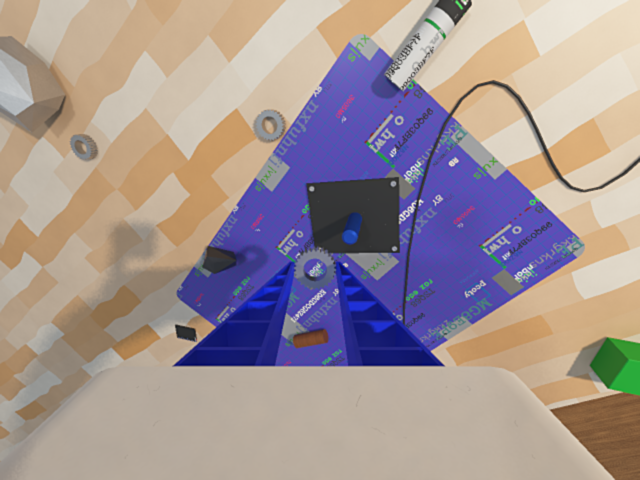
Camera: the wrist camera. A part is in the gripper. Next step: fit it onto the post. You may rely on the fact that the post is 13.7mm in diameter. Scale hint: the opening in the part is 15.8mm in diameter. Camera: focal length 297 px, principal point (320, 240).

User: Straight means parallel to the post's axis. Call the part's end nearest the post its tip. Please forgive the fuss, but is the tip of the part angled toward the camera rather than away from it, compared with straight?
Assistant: No
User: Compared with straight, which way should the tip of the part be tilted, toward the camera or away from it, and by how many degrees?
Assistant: Toward the camera, 13.6°
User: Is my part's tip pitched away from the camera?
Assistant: Yes.
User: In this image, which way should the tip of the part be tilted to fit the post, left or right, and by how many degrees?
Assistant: Right, 8.1 degrees
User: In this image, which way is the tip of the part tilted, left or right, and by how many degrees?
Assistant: Left, 8.1 degrees
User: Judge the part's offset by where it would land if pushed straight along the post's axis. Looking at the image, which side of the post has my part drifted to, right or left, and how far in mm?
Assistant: Left, 17 mm
